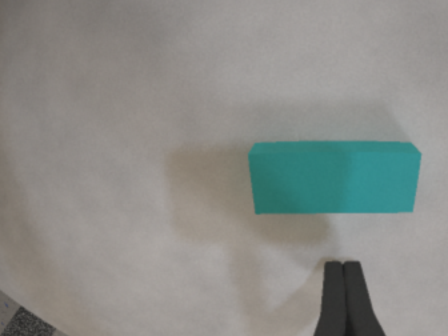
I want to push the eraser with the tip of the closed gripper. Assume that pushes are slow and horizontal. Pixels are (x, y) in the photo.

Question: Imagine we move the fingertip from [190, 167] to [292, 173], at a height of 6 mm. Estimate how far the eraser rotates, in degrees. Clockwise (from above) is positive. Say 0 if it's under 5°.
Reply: 0
